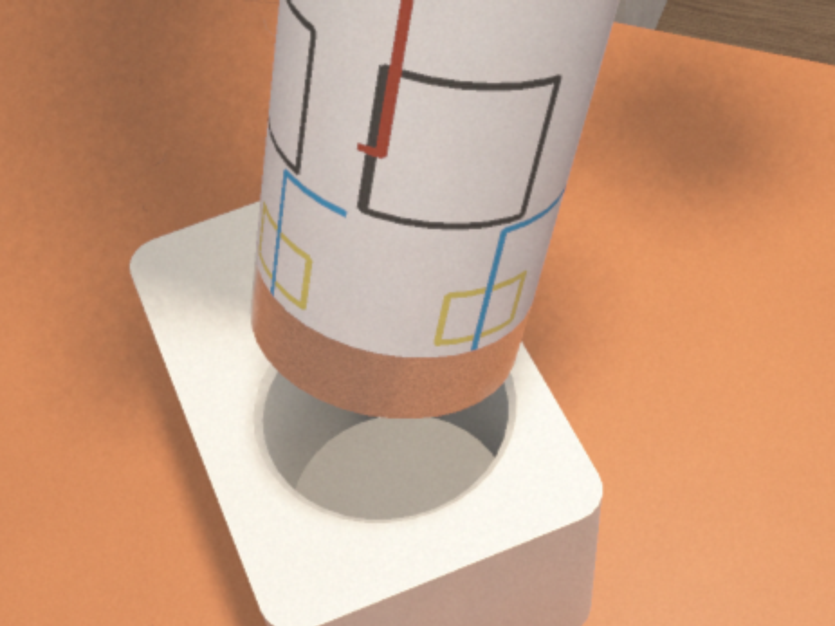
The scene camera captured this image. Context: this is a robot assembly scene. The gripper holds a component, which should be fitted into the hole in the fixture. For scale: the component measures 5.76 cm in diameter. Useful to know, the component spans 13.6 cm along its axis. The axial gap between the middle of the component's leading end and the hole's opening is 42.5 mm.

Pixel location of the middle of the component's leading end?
(384, 330)

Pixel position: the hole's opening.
(384, 406)

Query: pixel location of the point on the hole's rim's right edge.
(506, 387)

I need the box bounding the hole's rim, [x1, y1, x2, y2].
[261, 307, 508, 515]

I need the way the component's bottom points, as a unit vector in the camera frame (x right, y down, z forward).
[-0.14, 0.70, 0.70]

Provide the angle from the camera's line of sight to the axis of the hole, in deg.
33.7

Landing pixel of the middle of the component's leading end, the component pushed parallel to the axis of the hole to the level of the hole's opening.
(399, 435)

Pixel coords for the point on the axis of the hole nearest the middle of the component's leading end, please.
(367, 299)

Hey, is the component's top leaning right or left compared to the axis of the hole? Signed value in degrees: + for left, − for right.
-14.6

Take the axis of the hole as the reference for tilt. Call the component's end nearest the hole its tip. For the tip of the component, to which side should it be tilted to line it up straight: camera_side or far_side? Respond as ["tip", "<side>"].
["tip", "far_side"]

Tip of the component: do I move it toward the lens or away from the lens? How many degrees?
Away from the lens, 11.0°

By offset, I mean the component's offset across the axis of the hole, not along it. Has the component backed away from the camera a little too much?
No

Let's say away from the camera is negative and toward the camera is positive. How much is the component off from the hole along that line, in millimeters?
+9 mm

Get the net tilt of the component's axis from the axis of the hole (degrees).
18.2
